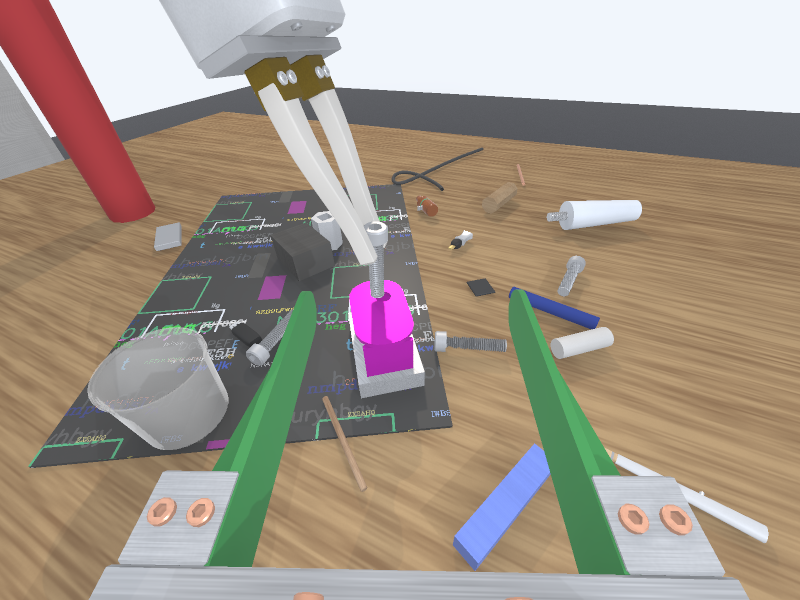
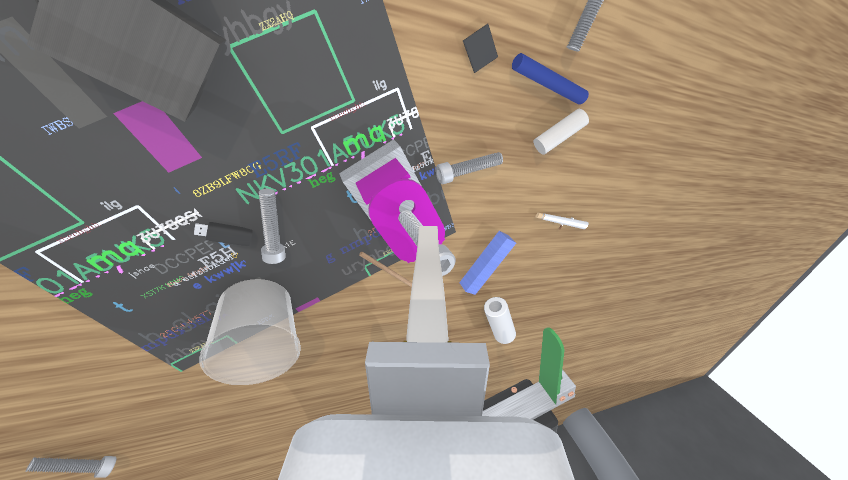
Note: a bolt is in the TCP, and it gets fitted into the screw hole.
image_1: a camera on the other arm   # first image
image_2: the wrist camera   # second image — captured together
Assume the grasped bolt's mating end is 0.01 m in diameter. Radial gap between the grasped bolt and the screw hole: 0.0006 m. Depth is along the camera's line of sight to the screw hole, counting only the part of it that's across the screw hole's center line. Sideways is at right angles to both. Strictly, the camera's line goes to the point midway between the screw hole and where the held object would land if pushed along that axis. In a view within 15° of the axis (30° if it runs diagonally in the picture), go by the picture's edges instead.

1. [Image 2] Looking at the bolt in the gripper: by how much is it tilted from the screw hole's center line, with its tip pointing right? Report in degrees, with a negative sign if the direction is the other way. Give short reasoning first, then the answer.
Tip at (405, 216)
50 mm back along its center line: (440, 262)
If it were straight, that would be at (435, 263)
The difference has a component of 4.5 px right
At about 1.94 px/mm, that's 4.5 / 1.94 = 2.3 mm
Its back end leans asin(2.3 / 50) = 3° that way, so its tip points left
Final answer: -3
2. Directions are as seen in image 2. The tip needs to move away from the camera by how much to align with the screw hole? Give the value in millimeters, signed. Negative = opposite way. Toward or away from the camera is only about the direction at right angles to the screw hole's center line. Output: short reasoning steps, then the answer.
Image 2: tip at (405, 216), screw hole at (407, 207)
Image 1: tip at (377, 293), screw hole at (383, 296)
Let g be the gap along the axis, d the offset away from image 2's camera, and s the offset to the right in image 2
s ≈ -4.2 mm
In image 2 it looks 3.9 mm out along the axis: 0.56 g + 0.83 d + 0.01 s = 3.9
In image 1 it looks 2.2 mm out along the axis: 0.77 g - 0.64 d + 0.09 s = 2.2
Solving: g = 4.7 mm, d = 1.6 mm
Final answer: -1.6
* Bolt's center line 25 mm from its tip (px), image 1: (376, 264)
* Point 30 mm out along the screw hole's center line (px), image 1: (380, 261)
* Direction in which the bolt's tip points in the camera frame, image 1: [-0.02, 0.75, 0.66]
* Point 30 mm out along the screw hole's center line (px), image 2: (424, 232)
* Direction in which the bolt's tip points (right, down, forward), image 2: [-0.40, -0.53, 0.75]
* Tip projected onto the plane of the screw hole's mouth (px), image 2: (403, 213)
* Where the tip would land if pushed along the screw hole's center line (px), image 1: (377, 299)
